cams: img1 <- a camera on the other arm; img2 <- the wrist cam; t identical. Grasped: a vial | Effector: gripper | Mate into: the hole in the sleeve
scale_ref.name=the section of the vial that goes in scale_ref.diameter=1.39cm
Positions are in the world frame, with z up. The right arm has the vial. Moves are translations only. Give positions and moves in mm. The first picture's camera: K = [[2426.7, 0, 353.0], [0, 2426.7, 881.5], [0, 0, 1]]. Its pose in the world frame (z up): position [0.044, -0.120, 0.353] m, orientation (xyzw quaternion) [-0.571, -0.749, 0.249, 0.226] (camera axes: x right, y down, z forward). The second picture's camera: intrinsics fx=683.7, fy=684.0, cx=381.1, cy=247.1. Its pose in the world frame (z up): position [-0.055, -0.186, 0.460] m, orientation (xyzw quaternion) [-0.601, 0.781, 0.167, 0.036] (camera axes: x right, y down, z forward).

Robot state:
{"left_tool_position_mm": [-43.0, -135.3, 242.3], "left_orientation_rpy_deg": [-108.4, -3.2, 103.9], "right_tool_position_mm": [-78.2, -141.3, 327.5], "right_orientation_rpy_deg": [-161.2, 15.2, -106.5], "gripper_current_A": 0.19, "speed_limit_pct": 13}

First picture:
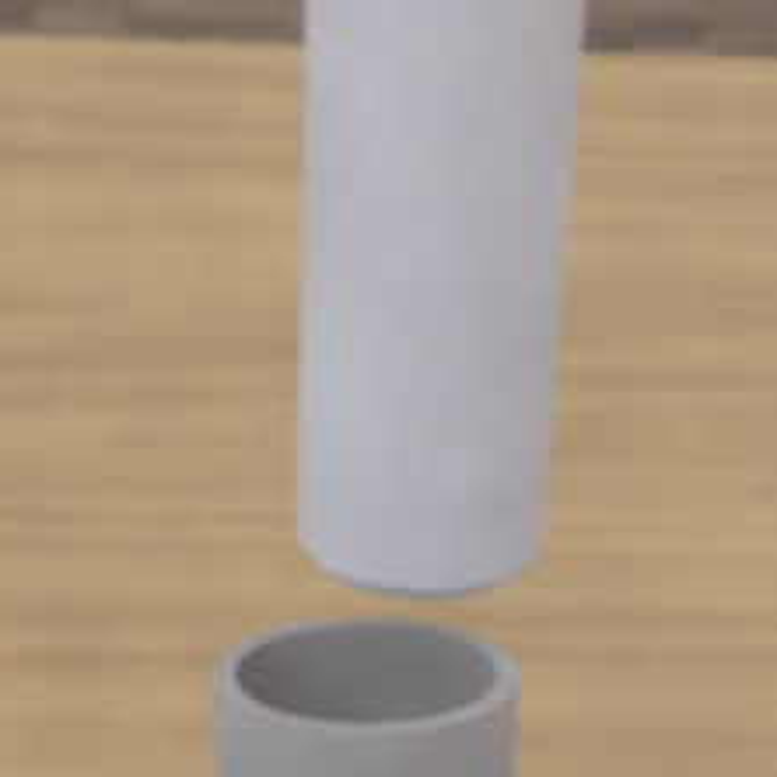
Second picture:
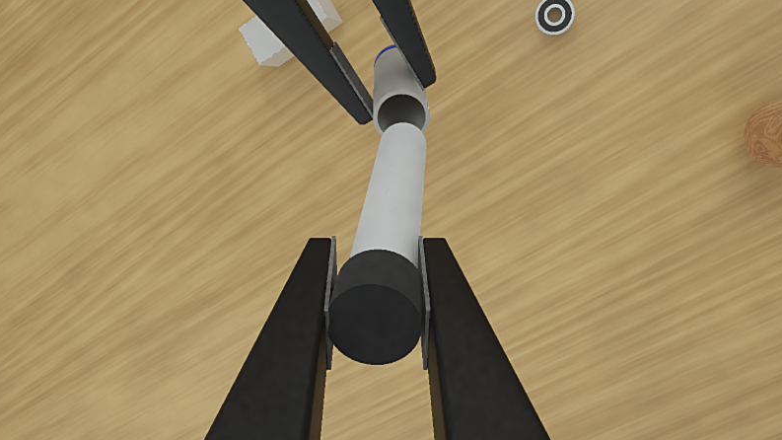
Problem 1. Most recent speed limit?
13%
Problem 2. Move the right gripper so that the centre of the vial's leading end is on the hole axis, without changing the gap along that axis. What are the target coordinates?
[-72.3, -143.1, 329.7]
